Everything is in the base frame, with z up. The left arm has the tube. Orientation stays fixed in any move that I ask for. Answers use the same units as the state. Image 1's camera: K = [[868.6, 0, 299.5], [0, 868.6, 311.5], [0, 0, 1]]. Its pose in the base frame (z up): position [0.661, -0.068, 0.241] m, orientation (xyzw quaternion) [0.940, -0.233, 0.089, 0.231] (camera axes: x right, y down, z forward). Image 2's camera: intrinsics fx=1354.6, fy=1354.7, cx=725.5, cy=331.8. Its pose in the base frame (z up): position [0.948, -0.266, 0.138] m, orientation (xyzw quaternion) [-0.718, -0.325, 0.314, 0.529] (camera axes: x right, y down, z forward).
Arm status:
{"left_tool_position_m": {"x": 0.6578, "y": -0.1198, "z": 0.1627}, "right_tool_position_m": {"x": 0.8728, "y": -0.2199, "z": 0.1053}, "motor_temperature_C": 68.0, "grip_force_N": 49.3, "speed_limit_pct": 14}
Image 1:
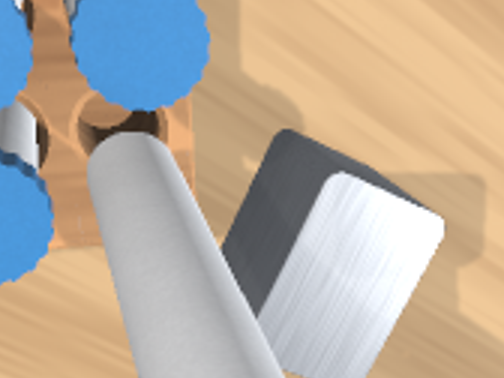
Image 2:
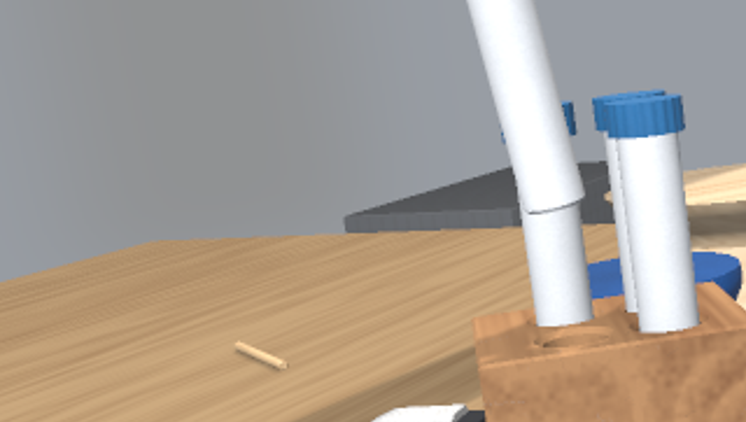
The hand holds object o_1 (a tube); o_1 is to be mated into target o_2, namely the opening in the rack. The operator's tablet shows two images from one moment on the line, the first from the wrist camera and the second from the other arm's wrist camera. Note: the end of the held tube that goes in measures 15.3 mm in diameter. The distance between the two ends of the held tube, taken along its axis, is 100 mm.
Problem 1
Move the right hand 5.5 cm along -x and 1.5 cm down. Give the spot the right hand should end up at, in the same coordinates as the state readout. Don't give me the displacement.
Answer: {"x": 0.8178, "y": -0.2199, "z": 0.0903}
